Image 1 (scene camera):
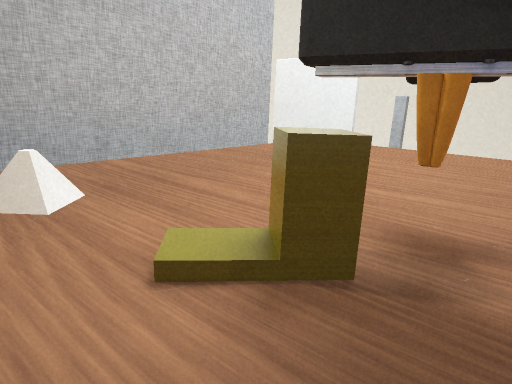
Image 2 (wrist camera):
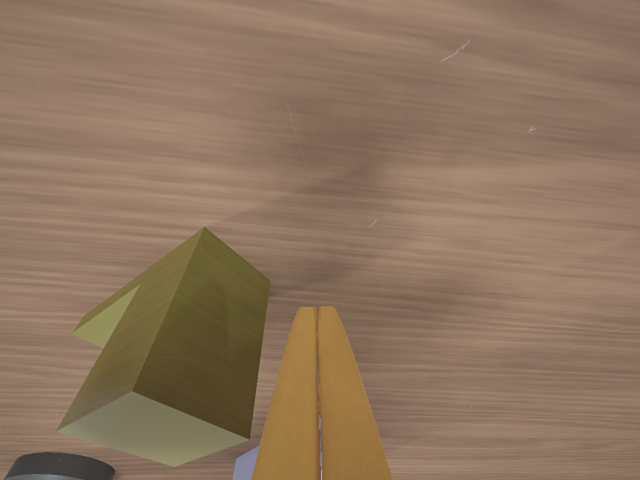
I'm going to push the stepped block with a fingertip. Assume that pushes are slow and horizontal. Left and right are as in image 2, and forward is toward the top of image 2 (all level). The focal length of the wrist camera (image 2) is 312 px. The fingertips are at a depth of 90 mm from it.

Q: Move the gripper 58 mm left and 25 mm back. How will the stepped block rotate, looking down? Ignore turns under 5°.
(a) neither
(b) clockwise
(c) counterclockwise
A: c

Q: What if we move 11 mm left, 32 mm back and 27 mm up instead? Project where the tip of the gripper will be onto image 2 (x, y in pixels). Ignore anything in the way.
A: (282, 461)

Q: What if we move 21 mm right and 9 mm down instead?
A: (384, 289)

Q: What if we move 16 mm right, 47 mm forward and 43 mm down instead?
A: (366, 101)

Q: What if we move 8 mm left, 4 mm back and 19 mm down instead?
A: (292, 275)

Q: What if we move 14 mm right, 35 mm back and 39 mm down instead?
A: (346, 293)

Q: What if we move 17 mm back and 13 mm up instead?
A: (318, 387)
